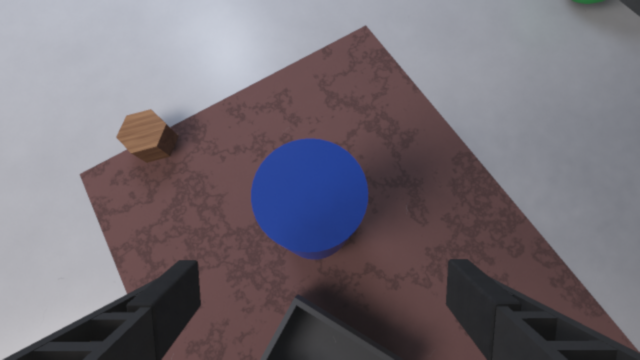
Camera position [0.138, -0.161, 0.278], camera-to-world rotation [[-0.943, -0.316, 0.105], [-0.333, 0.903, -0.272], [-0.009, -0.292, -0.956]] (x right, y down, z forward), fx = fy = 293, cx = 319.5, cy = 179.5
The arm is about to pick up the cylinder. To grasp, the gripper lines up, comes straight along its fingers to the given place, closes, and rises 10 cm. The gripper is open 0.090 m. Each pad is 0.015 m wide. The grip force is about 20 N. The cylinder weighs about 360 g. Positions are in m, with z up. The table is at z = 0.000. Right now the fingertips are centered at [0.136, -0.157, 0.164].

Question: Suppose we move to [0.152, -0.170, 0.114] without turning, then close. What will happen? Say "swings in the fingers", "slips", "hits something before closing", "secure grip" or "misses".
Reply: slips

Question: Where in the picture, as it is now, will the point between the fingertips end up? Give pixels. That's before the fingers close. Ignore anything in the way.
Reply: [303, 244]

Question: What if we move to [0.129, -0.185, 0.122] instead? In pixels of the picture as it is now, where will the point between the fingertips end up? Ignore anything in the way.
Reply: [352, 231]

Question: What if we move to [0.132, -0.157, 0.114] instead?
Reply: [329, 281]
